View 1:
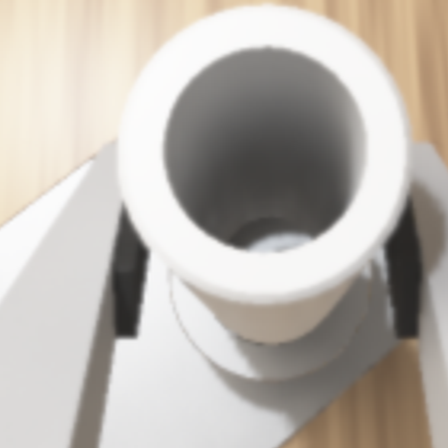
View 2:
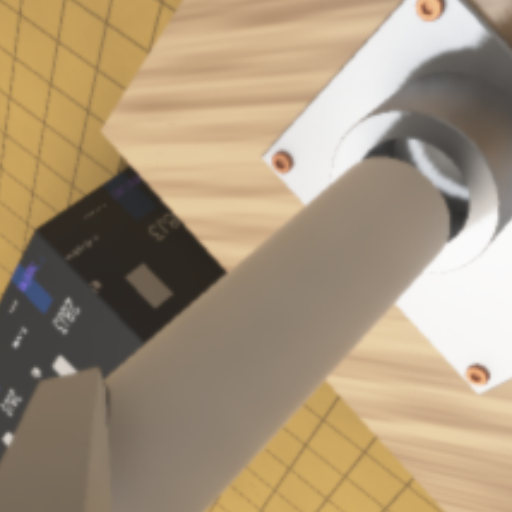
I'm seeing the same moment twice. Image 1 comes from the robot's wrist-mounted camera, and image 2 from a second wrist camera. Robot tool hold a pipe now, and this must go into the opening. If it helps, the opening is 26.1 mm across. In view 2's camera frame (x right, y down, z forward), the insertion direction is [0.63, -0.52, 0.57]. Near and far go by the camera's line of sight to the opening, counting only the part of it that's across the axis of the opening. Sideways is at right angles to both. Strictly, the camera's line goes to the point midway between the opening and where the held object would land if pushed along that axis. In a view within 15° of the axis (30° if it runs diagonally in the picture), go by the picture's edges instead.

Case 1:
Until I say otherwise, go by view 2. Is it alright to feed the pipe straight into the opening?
Yes. It's lined up and straight, so slide it straight in.
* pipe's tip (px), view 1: (270, 267)
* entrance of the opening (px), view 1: (270, 272)
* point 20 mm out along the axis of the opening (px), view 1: (270, 262)
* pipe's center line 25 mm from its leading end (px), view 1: (270, 254)
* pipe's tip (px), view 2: (389, 214)
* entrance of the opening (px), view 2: (410, 195)
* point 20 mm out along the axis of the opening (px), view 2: (364, 239)
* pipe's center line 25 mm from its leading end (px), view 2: (328, 274)
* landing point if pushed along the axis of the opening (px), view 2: (409, 195)
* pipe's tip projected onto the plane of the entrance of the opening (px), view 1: (270, 271)
